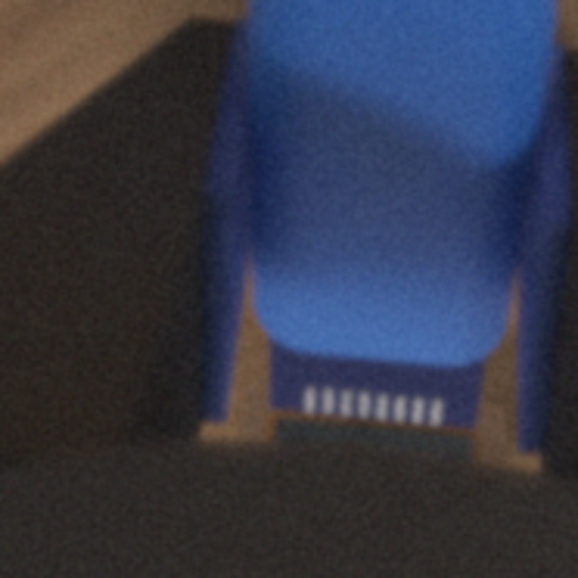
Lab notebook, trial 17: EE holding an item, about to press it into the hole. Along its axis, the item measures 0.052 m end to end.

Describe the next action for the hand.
It's lined up and straight, so guide it straight in.
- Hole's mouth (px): (370, 471)
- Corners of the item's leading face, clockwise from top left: (277, 325), (479, 343), (476, 430), (268, 410)
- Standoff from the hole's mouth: 15.5 mm
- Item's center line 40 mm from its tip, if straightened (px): (397, 55)
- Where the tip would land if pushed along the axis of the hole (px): (368, 471)
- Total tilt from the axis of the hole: 0°
